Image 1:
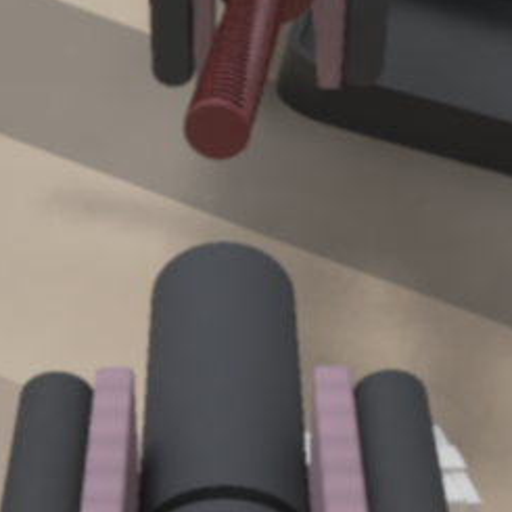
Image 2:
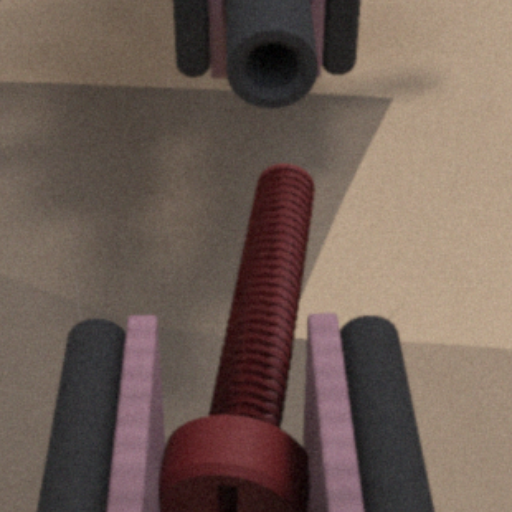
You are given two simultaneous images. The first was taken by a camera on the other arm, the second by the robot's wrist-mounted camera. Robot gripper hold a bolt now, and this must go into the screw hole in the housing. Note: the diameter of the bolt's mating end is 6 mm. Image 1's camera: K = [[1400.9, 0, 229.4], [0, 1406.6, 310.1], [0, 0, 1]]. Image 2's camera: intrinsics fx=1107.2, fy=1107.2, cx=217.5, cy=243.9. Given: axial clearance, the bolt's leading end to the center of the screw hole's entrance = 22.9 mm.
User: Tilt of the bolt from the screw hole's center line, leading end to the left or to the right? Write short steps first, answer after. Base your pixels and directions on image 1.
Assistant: Leading end at (215, 132)
20 mm back along its center line: (247, 32)
If it were straight, that would be at (216, 30)
The difference has a component of 31.7 px to the right
At about 10.28 px/mm, that's 31.7 / 10.28 = 3.1 mm
Its tail end leans asin(3.1 / 20) = 9° that way, so its leading end points to the left
Answer: left
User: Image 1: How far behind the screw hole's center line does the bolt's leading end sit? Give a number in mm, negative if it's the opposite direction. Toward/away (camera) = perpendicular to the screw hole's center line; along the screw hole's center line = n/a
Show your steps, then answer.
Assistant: Image 1: leading end at (215, 132), screw hole at (223, 301)
Image 2: leading end at (286, 185), screw hole at (272, 70)
Let g be the gap along the axis, d the offset away from image 1's camera, and s the offset to the right in image 1
s ≈ -0.5 mm
In image 1 it looks 14.5 mm out along the axis: 0.59 g - 0.81 d = 14.5
In image 2 it looks 11.3 mm out along the axis: 0.54 g + 0.84 d - 0.06 s = 11.3
Solving: g = 22.8 mm, d = -1.3 mm
Answer: -1.3
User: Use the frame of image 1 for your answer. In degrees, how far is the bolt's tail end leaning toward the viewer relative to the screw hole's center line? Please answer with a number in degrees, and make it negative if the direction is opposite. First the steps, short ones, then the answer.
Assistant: Leading end at (215, 132)
20 mm back along its center line: (247, 32)
If it were straight, that would be at (216, 30)
The difference has a component of 1.2 px away from the viewer
At about 9.52 px/mm, that's 1.2 / 9.52 = 0.1 mm
Its tail end leans asin(0.1 / 20) = 0° that way
Answer: 0
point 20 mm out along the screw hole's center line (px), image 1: (222, 162)
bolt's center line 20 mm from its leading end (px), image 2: (260, 331)
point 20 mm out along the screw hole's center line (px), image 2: (279, 178)
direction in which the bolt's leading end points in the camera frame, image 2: [0.15, -0.66, 0.73]
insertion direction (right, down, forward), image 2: [0.00, -0.67, 0.75]
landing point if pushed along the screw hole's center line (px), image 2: (277, 60)
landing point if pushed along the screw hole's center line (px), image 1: (215, 287)
